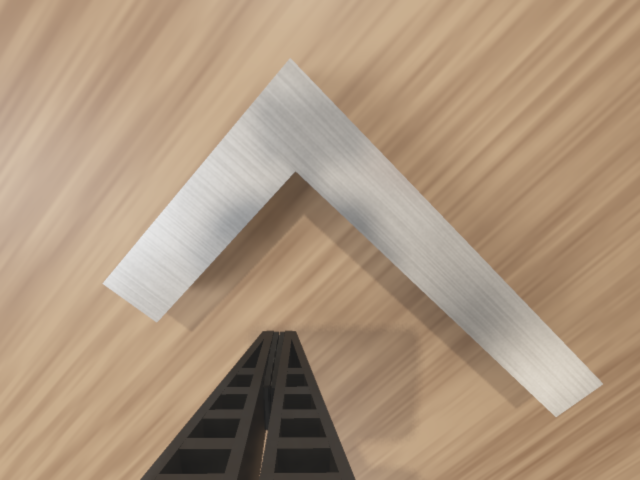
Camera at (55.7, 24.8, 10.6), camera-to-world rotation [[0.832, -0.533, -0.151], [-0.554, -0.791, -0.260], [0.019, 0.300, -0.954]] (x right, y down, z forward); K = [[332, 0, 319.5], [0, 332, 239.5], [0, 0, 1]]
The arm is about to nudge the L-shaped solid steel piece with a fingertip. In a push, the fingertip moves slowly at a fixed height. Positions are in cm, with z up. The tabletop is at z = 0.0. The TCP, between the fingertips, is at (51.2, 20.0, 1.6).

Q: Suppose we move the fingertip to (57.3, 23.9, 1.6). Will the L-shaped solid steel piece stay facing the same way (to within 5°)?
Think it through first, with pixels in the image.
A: The push goes from (279, 349) to (382, 128).
In the image, it goes mostly up.
The center of mass is at (366, 245). Projected to the push's height, it's at (368, 251).
The push's line passes left of the center of mass.
Pushing up, left of the center of mass, turns it clockwise.
Answer: No

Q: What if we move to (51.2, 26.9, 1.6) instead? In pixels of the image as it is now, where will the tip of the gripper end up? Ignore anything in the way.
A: (125, 164)

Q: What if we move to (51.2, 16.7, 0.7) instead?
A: (334, 397)
